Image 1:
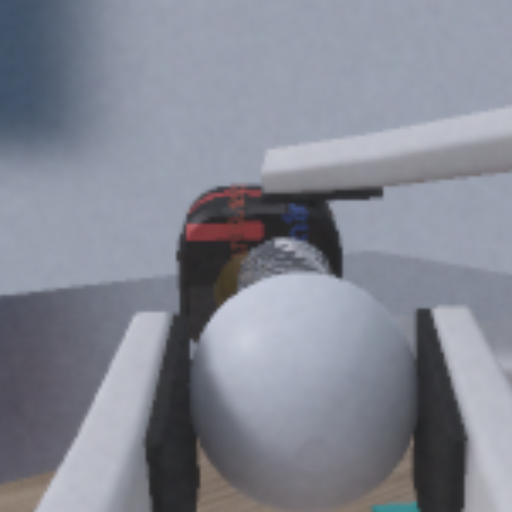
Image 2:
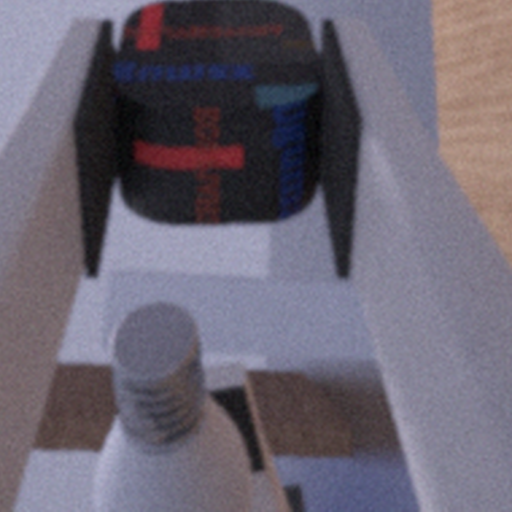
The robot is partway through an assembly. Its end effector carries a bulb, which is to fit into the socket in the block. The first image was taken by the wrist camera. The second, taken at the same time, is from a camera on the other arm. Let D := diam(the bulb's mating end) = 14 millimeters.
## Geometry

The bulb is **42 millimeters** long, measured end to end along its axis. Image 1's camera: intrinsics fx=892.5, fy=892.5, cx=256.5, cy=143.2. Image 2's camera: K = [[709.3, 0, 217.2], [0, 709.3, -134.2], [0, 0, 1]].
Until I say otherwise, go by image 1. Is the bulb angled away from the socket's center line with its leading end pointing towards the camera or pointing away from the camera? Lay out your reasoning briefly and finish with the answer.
If it were straight, the bulb would be seen about 18° from end-on
It's seen about 23° from end-on
Its back end leans 23 - 18 = 5° away from the camera, so its leading end points towards the camera
Answer: towards
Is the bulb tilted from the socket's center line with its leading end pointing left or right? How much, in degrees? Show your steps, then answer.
Leading end at (284, 281)
30 mm back along its center line: (303, 390)
If it were straight, that would be at (291, 369)
The difference has a component of 11.2 px right
At about 9.17 px/mm, that's 11.2 / 9.17 = 1.2 mm
Its back end leans asin(1.2 / 30) = 2° that way, so its leading end points left
Answer: left, 2°
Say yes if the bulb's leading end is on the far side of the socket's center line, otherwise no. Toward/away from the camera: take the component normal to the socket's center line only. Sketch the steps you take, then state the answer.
Image 1: leading end at (284, 281), socket at (258, 292)
Image 2: leading end at (154, 336), socket at (228, 154)
Let g be the gap along the axis, d the offset away from image 1's camera, and s the offset to the right in image 1
s ≈ 4.2 mm
In image 1 it looks -1.6 mm out along the axis: 0.33 g + 0.94 d - 0.04 s = -1.6
In image 2 it looks 25.8 mm out along the axis: 0.79 g - 0.03 d + 0.61 s = 25.8
Solving: g = 29.0 mm, d = -11.7 mm
Answer: no
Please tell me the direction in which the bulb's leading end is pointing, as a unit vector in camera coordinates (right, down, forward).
[-0.04, -0.24, 0.97]
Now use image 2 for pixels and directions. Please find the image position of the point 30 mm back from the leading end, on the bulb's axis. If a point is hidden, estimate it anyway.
(173, 487)
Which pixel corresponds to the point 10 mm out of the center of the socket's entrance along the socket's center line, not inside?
(228, 211)
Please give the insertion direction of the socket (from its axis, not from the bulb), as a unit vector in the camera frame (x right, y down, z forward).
[0.00, -0.96, -0.27]
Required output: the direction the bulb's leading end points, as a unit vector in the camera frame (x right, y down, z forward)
[-0.09, -0.97, -0.23]
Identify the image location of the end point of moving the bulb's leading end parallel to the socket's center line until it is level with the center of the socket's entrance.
(148, 176)
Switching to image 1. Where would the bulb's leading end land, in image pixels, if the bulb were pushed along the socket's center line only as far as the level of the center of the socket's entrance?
(280, 229)
